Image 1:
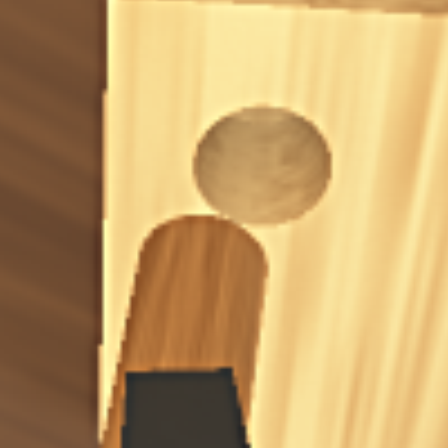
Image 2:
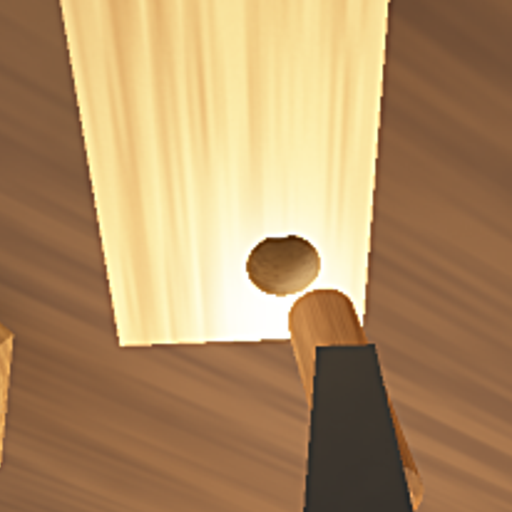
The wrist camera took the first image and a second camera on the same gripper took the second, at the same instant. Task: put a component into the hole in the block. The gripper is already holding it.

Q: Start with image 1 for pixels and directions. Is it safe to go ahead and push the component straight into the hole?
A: No. Swing the component's rear end 4° right and 6° towards the camera, pivoting on its leading end. Shift the component 4.3 mm right. Then push it straight in.

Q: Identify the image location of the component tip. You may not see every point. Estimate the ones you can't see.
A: (205, 253)

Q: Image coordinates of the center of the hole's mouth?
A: (262, 168)

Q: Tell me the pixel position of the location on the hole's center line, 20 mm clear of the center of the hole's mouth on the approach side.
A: (258, 316)

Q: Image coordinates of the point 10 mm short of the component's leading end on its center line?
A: (190, 343)

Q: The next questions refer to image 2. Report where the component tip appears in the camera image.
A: (319, 313)

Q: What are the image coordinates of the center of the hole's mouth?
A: (283, 266)

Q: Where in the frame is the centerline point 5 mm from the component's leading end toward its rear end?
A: (325, 332)

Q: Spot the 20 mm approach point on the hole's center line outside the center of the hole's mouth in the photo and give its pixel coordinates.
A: (294, 350)

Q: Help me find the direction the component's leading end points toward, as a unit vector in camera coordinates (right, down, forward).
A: [-0.17, -0.65, 0.74]

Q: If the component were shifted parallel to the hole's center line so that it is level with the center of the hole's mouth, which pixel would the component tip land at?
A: (311, 264)

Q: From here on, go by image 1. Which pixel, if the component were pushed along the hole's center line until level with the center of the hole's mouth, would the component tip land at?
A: (210, 166)
